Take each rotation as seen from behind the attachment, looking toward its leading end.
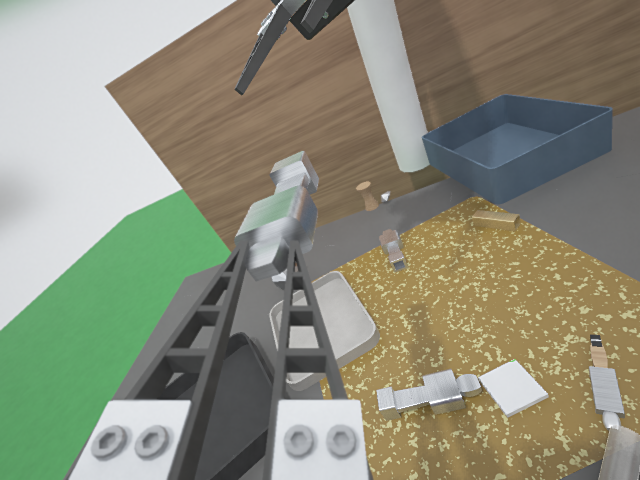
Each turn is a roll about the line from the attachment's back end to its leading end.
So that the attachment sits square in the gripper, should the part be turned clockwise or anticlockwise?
clockwise
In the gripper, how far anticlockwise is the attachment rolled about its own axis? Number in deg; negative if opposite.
+26
